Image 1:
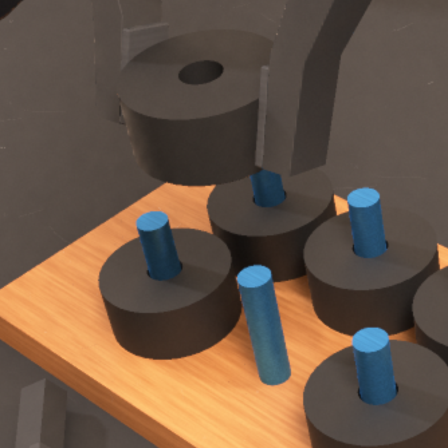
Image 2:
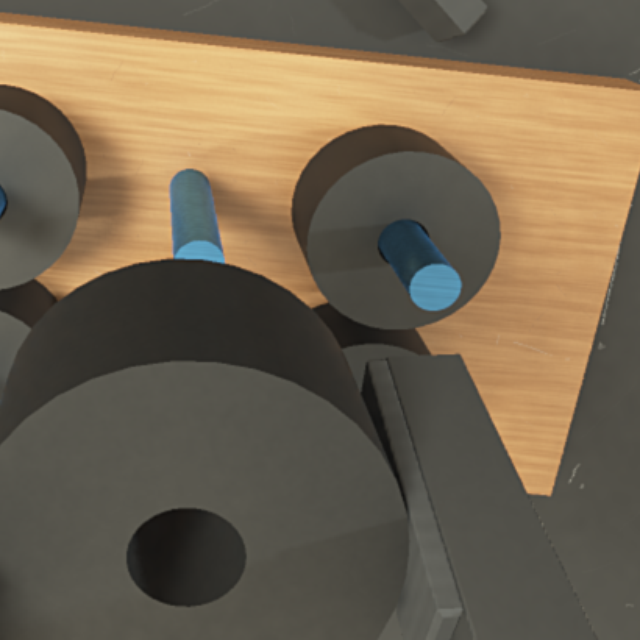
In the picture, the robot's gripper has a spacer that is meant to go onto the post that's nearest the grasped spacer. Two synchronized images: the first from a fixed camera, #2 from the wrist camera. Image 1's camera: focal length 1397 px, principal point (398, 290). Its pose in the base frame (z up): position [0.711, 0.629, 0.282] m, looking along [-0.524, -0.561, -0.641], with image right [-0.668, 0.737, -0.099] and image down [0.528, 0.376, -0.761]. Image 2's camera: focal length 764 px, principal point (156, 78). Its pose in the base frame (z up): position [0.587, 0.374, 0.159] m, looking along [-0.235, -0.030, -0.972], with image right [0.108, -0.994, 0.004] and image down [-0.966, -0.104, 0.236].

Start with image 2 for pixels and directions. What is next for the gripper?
Move the spacer 5.3 mm right and 9.1 mm away from the camera. Then push it straight on.
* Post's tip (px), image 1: (254, 276)
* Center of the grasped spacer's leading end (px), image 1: (215, 138)
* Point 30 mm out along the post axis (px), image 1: (237, 197)
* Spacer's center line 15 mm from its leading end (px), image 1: (205, 91)
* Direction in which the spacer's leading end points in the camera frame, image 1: [0.10, 0.76, 0.64]
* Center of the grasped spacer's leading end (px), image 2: (179, 418)
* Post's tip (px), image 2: (199, 264)
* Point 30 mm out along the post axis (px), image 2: (210, 350)
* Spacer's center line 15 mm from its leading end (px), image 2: (184, 511)
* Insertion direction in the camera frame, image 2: [0.00, -0.24, 0.97]
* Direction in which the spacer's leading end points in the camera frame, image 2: [0.00, -0.24, 0.97]
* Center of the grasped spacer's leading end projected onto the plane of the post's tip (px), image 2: (169, 225)
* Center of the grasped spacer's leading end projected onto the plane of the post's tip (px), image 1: (250, 298)
